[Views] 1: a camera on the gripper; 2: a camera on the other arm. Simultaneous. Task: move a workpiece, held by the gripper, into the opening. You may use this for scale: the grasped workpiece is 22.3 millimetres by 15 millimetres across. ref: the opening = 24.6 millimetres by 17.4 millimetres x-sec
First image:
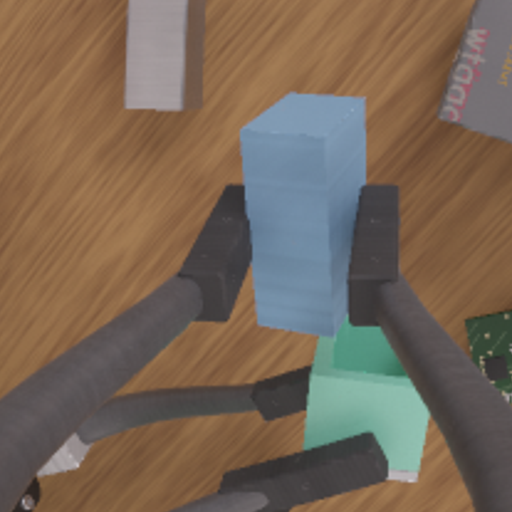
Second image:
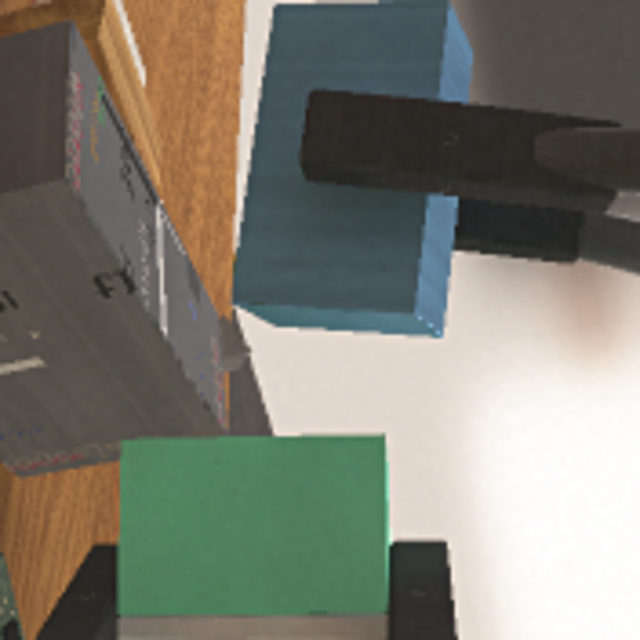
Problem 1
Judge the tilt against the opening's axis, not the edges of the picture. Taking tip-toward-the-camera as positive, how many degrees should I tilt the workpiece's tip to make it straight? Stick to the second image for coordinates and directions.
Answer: 9 degrees
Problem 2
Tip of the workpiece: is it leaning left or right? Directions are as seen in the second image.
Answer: Left.
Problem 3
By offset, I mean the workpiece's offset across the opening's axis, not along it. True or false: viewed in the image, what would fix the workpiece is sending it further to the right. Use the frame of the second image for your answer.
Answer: False
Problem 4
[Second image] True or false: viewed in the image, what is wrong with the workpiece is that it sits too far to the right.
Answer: True
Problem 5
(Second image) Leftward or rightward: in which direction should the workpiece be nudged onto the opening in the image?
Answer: Leftward
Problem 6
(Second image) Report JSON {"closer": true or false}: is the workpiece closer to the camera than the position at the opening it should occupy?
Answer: {"closer": true}
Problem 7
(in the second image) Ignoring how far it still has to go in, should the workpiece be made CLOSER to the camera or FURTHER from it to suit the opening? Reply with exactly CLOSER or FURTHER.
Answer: FURTHER
